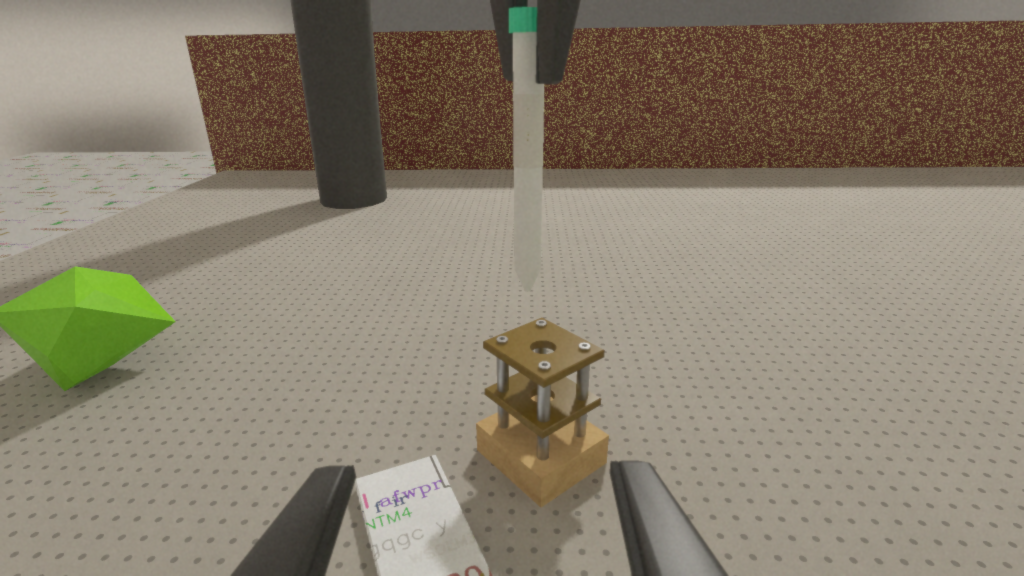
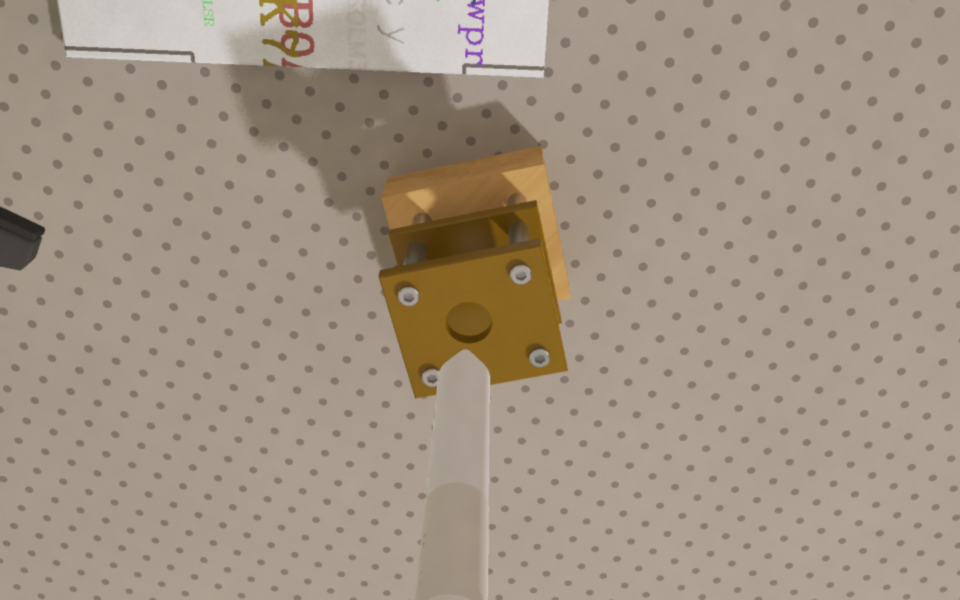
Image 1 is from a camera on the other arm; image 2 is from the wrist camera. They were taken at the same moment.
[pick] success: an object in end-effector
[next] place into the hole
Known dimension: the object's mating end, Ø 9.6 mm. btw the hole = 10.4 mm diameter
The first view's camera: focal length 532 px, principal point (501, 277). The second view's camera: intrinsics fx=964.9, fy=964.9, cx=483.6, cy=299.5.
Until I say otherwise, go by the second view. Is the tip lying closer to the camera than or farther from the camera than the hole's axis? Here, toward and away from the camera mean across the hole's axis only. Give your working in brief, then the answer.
The second view: tip at (465, 354), hole at (468, 322)
The first view: tip at (527, 290), hole at (543, 347)
Let g be the gap along the axis, d the offset away from the second view's camera, and s the offset to the right in the second view
s ≈ -0.3 mm
In the second view it looks 6.2 mm out along the axis: 0.48 g + 0.88 d = 6.2
In the first view it looks 20.4 mm out along the axis: 0.86 g + 0.24 d + 0.45 s = 20.4
Solving: g = 25.8 mm, d = -7.1 mm
Answer: Closer
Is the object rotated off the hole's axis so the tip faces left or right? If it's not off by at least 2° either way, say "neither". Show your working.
Tip at (465, 354)
50 mm back along its center line: (455, 527)
If it were straight, that would be at (455, 527)
The difference has a component of 0.2 px left
At about 6.83 px/mm, that's 0.2 / 6.83 = 0.0 mm
Its back end leans asin(0.0 / 50) = 0° that way
Answer: neither
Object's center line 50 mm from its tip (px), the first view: (528, 151)
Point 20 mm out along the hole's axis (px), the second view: (466, 370)
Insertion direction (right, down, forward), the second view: [0.01, -0.46, 0.89]
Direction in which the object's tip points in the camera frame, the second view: [0.01, -0.46, 0.89]
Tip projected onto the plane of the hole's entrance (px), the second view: (468, 294)
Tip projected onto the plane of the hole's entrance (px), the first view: (527, 351)
